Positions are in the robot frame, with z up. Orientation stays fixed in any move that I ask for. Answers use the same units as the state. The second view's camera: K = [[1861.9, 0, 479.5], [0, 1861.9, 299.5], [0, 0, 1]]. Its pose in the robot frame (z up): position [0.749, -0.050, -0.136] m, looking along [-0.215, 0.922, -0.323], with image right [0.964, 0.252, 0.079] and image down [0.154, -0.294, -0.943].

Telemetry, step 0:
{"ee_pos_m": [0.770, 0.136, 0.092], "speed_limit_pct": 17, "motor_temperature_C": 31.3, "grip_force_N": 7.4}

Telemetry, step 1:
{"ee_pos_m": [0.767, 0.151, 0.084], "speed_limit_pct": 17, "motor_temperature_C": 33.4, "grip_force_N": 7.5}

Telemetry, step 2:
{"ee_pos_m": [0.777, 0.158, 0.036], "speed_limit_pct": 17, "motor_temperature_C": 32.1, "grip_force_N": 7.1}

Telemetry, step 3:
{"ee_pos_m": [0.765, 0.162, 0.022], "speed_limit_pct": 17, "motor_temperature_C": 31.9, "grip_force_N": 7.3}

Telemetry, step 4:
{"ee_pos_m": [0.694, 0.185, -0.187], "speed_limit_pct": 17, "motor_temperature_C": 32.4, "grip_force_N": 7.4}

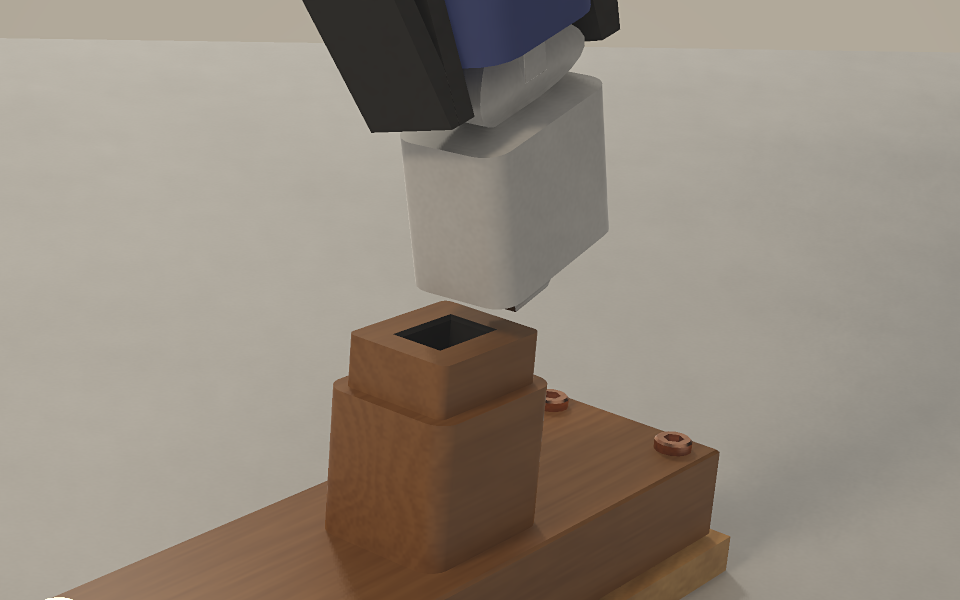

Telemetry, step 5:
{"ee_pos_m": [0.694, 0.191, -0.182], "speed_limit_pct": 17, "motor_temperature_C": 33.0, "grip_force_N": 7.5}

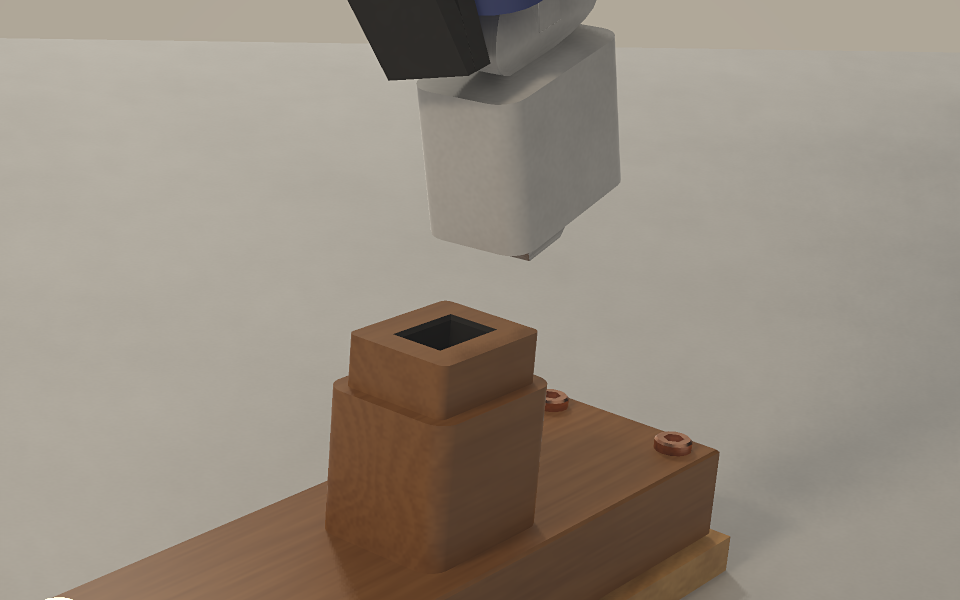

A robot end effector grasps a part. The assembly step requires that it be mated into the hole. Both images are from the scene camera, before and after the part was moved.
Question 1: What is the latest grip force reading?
7.5 N
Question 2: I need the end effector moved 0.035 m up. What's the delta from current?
[0.000, 0.000, 0.035]
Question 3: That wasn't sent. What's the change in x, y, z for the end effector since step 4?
[0.000, 0.006, 0.005]
